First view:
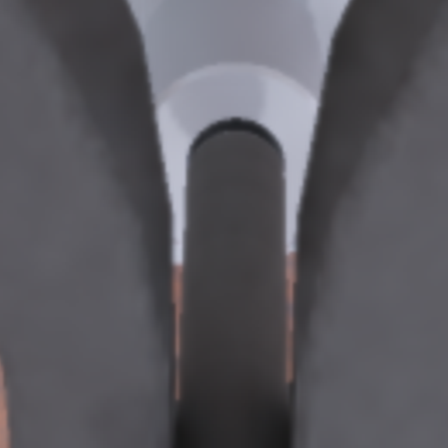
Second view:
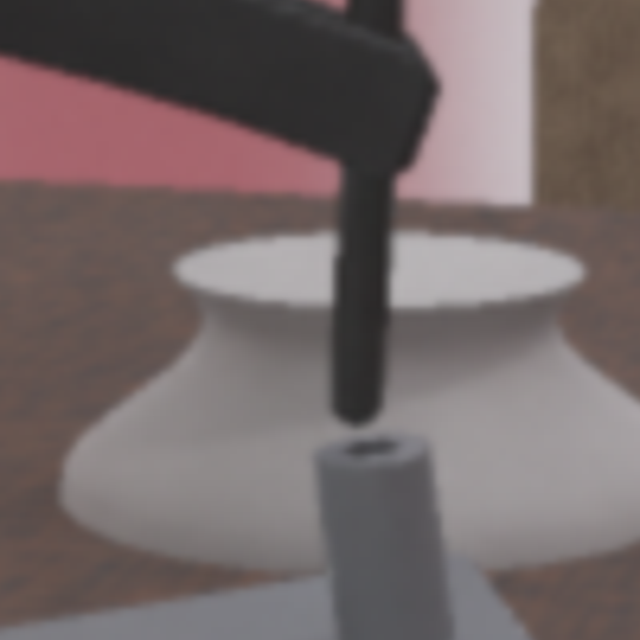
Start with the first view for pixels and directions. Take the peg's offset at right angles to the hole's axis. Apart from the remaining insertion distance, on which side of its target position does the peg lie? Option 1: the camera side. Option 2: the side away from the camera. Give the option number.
1
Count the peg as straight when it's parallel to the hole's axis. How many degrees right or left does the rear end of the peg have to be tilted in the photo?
2° right.
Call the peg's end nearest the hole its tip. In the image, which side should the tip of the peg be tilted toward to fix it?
Left
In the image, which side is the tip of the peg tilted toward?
Right
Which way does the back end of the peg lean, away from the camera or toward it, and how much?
Away from the camera, 10 degrees.
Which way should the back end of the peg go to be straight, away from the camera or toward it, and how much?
Toward the camera, 10 degrees.
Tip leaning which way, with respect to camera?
Toward the camera.
